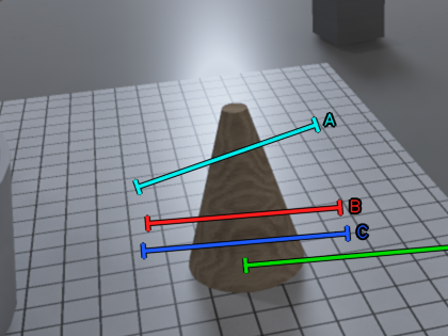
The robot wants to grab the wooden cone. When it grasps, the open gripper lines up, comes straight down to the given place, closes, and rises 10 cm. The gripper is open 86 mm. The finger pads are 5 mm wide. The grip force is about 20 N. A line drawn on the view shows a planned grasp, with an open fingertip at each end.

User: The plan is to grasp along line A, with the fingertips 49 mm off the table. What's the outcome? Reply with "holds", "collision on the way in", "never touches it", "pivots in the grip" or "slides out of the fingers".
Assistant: holds
